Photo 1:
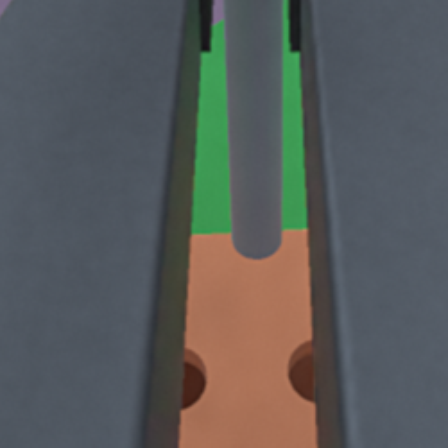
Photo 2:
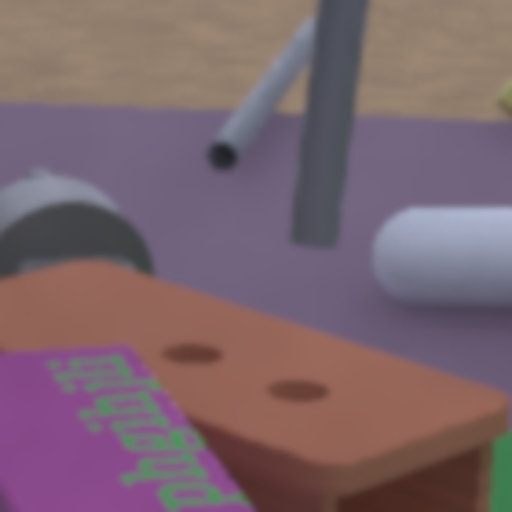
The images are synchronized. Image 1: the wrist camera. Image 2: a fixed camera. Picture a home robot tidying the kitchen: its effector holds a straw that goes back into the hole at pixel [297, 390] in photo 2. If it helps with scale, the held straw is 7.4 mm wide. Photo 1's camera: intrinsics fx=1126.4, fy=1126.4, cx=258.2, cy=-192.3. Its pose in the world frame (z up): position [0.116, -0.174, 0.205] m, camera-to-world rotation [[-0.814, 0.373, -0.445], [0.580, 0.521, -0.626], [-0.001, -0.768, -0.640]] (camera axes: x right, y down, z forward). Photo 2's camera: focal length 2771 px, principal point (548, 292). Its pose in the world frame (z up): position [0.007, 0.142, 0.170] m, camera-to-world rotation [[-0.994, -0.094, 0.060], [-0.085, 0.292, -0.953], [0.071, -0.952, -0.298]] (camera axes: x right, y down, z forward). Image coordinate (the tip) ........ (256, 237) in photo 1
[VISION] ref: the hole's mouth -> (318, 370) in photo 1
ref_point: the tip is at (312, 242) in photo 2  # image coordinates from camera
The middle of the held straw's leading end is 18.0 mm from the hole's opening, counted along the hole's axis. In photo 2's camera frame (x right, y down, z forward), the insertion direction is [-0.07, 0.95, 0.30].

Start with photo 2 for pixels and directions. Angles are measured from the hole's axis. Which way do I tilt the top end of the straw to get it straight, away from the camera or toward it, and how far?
Toward the camera, 5 degrees
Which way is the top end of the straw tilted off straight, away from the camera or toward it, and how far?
Away from the camera, 5 degrees
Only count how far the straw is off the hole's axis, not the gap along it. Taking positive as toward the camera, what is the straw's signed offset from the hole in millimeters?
-14.2 mm
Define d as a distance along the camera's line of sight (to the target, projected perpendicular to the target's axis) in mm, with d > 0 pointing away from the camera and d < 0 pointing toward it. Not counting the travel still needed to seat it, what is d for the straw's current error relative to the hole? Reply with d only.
14.2
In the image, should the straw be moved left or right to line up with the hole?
Left
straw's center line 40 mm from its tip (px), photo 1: (253, 36)
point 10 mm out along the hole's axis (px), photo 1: (321, 339)
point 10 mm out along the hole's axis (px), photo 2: (300, 324)
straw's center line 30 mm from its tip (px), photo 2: (338, 40)
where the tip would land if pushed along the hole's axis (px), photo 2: (307, 358)
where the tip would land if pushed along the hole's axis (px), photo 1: (257, 298)
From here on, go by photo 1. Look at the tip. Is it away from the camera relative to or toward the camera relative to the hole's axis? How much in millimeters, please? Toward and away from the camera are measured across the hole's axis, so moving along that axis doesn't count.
away, 10.5 mm
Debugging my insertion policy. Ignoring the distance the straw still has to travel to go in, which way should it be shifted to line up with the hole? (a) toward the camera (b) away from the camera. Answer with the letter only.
a
